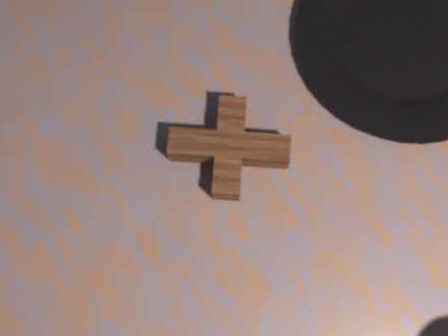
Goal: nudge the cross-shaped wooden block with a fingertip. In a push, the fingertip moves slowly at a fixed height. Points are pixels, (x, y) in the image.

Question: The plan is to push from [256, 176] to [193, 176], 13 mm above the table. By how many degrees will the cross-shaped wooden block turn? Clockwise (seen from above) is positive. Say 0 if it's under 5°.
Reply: 50

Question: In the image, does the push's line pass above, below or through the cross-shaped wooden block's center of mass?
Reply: Below it

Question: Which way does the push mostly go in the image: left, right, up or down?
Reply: left
